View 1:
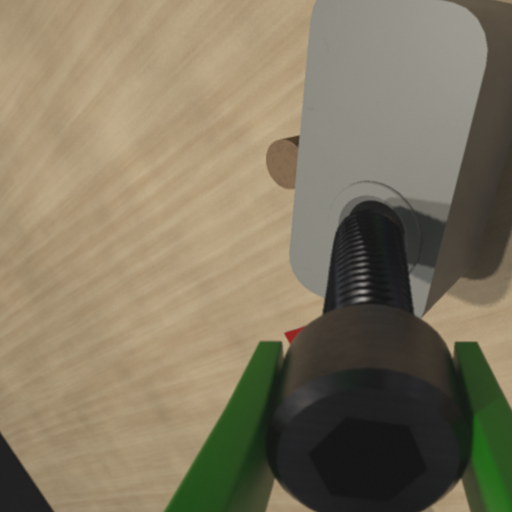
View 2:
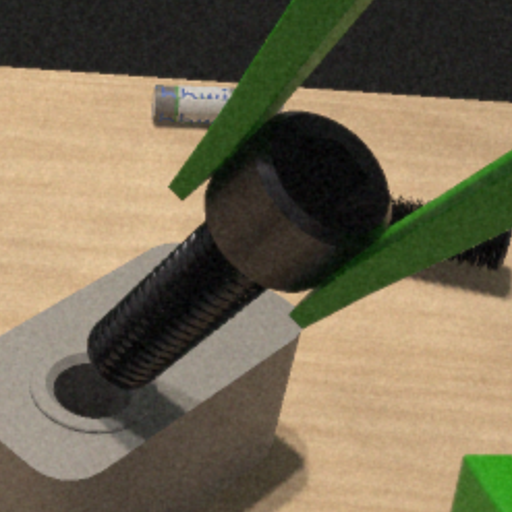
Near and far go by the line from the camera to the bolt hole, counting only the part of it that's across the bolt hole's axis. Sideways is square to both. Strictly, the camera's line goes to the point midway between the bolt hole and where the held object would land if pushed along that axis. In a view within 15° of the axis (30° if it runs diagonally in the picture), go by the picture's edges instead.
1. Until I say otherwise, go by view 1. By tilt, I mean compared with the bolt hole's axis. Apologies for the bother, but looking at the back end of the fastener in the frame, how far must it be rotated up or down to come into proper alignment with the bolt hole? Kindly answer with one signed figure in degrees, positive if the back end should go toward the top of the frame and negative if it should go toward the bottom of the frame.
+19°
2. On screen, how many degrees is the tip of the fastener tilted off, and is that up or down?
19°, up
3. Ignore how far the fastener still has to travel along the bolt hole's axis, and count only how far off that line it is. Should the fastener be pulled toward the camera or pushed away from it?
pushed
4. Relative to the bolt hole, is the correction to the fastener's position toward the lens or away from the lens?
Away from the lens
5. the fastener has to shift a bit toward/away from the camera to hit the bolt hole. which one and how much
away, 5.7 mm
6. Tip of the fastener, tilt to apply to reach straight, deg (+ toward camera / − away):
23°
